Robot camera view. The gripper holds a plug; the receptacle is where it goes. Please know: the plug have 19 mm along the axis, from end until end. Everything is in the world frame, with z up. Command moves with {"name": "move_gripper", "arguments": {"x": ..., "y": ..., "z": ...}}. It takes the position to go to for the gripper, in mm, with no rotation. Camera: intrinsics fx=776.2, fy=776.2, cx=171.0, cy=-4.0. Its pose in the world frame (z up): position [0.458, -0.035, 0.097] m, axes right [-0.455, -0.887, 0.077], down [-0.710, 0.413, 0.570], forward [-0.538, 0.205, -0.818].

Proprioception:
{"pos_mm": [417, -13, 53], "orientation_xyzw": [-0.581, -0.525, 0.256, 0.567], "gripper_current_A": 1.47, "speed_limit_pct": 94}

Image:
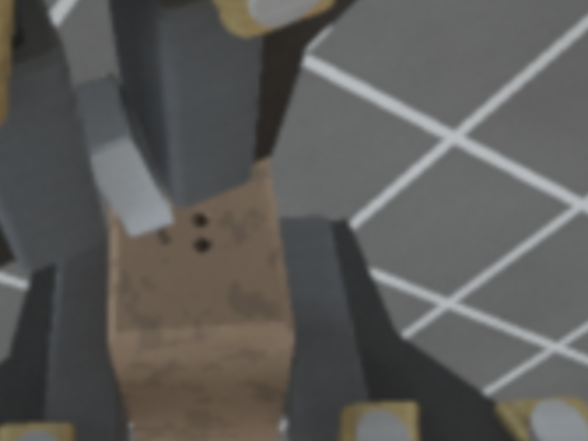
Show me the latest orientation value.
[-0.581, -0.525, 0.256, 0.567]

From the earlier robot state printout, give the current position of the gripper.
[417, -13, 53]

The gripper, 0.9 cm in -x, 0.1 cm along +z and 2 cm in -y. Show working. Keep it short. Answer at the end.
Now at [417, -13, 53]
Move by [-9, -20, 1]
x: 417 - 9 = 408
y: -13 - 20 = -33
z: 53 + 1 = 54
Answer: {"name": "move_gripper", "arguments": {"x": 408, "y": -33, "z": 54}}
